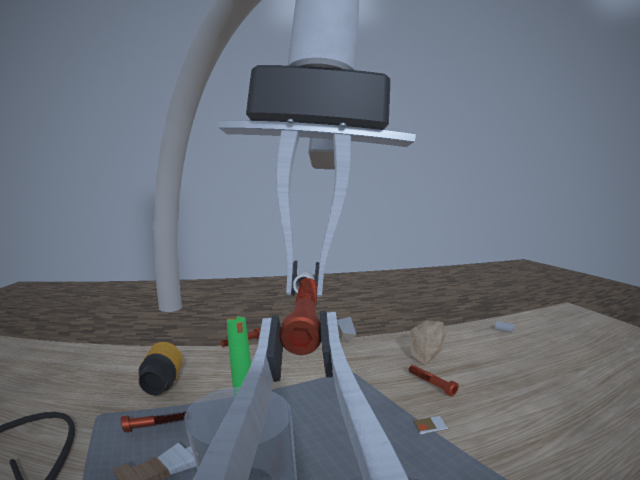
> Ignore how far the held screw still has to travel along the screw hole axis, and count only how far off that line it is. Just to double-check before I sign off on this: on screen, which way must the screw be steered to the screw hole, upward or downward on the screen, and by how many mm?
Downward, 1.1 mm

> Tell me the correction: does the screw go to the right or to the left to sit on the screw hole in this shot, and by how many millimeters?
To the left, 3.3 millimeters

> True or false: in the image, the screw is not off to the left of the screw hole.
True

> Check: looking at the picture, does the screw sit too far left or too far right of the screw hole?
Too far right

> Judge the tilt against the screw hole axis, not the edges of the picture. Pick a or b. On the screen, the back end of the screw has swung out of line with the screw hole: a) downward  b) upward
a

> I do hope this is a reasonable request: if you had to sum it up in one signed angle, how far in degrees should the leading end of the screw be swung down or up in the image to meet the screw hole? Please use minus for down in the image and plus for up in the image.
-12°

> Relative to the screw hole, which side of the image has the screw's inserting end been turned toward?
Right
